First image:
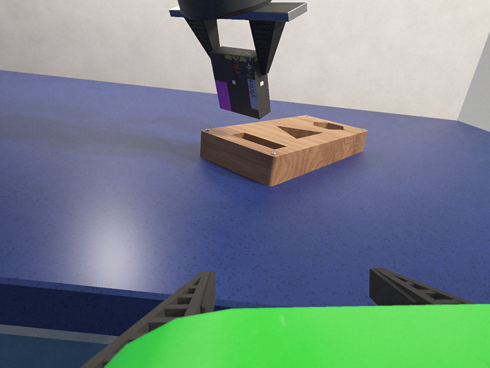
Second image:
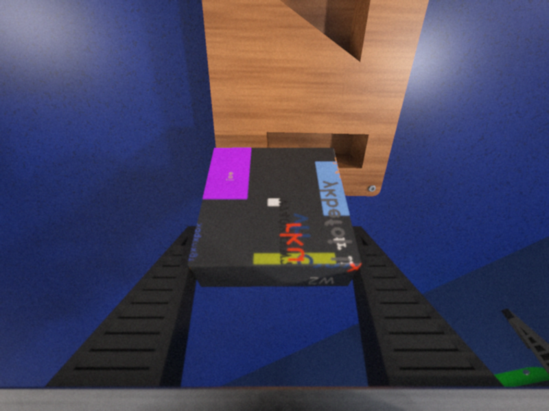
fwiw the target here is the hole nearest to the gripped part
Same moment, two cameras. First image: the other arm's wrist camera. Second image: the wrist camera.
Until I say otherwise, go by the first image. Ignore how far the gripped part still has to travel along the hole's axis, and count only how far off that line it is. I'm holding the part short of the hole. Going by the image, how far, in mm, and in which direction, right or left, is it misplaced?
16.5 mm, left
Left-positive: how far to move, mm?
-16.5 mm
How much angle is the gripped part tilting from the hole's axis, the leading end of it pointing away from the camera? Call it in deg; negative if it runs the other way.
17
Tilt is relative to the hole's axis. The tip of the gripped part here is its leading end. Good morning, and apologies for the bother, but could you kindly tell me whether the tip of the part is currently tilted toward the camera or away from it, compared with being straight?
Away
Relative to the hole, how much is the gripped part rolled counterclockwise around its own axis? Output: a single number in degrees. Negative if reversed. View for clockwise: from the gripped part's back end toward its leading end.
1
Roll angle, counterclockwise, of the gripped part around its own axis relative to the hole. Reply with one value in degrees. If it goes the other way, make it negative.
1
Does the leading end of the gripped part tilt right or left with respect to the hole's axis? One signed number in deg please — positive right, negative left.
12
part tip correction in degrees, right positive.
-12
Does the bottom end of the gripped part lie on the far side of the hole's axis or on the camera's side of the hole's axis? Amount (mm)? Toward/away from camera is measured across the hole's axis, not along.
Far side, 16.5 mm
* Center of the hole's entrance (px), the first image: x=258, y=140
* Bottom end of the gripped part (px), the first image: x=244, y=110
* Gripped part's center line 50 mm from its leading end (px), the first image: x=237, y=58
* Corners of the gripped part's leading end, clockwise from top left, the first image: x=220, y=108, x=231, y=102, x=270, y=112, x=259, y=119
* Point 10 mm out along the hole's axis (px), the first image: x=259, y=130
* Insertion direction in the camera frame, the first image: [-0.10, 0.91, 0.39]
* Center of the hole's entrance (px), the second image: x=316, y=150
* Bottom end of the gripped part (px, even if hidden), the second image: x=273, y=161
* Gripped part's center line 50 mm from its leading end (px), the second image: x=274, y=259
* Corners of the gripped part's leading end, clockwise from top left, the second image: x=215, y=148, x=331, y=147, x=326, y=173, x=221, y=174
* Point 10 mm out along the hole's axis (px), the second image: x=318, y=156
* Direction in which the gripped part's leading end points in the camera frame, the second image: [-0.01, -0.77, 0.63]
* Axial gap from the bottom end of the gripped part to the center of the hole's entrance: 24.3 mm
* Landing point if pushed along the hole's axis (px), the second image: x=273, y=146
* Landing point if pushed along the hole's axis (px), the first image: x=242, y=134
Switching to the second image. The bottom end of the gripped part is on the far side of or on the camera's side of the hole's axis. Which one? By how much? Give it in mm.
Camera's side, 8.5 mm
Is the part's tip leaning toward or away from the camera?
It's leaning toward the camera.
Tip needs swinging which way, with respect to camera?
Away from the camera.
